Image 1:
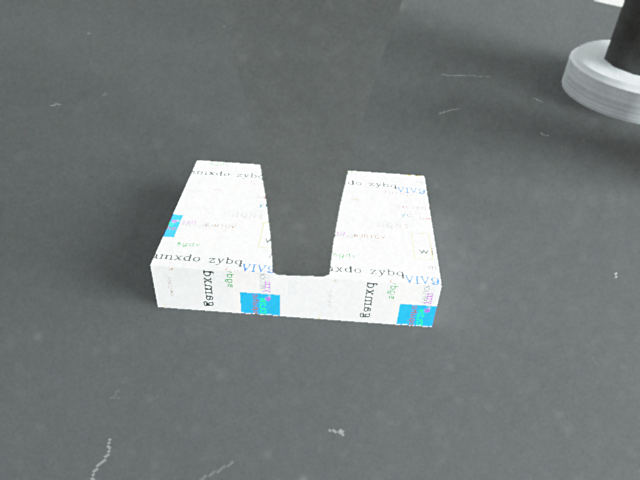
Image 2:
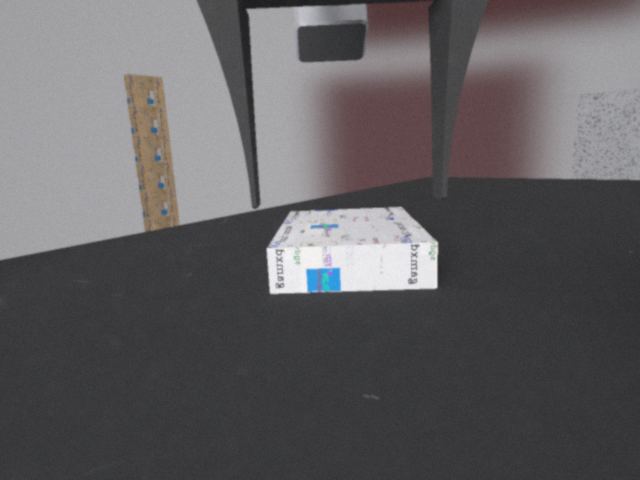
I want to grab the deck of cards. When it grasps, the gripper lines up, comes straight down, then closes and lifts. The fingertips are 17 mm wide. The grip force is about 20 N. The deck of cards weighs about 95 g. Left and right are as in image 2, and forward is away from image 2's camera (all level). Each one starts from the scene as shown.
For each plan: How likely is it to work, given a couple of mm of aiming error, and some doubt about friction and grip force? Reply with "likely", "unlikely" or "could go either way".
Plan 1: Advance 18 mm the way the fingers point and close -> likely
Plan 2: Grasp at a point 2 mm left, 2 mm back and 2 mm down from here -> unlikely
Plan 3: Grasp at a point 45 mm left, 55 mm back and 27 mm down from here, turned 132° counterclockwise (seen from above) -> unlikely
